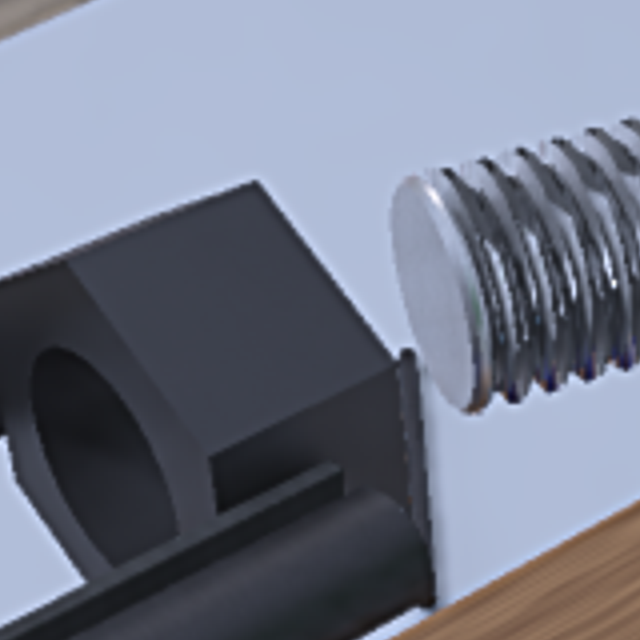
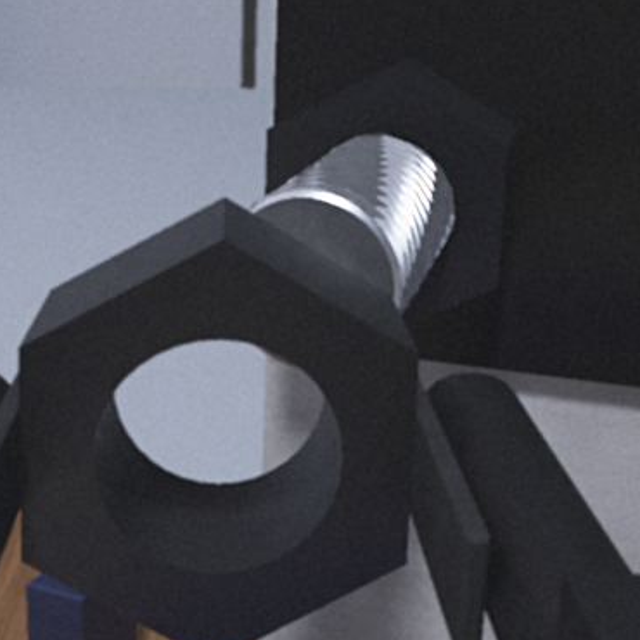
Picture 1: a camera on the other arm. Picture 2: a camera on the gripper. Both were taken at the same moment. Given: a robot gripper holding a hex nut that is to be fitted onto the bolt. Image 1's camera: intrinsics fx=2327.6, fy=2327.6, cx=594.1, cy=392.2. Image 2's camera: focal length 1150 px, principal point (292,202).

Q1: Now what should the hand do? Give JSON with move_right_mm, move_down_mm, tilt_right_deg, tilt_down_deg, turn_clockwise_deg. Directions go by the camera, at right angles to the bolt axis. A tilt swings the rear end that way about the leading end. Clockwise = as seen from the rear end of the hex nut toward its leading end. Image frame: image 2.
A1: {"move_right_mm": 6.6, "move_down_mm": -8.8, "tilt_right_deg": -19, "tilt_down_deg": 1, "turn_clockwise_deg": 0}
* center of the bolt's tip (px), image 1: (430,298)
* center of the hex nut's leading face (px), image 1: (285,383)
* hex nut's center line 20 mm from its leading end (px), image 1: (107,468)
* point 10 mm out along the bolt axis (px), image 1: (329,325)
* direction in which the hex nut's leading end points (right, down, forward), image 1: [0.74, -0.39, 0.55]
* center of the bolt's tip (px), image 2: (307,283)
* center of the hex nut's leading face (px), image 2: (220,384)
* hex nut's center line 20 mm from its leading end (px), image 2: (218,457)
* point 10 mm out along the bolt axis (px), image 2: (284,307)
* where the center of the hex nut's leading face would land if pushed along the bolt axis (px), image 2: (256,346)
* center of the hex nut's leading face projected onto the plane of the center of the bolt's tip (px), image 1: (417,346)
